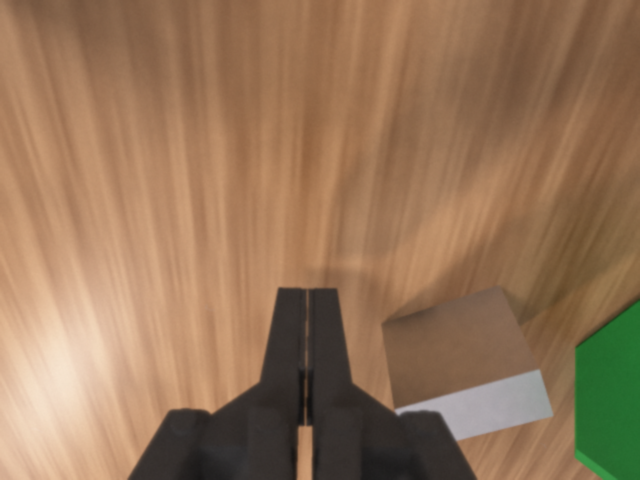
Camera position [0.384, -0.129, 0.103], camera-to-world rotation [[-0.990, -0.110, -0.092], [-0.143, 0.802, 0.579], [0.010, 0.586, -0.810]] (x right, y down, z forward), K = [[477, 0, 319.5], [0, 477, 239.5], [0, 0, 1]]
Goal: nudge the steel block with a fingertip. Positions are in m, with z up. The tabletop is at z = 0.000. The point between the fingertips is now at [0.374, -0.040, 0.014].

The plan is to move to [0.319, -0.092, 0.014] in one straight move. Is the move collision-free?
Yes
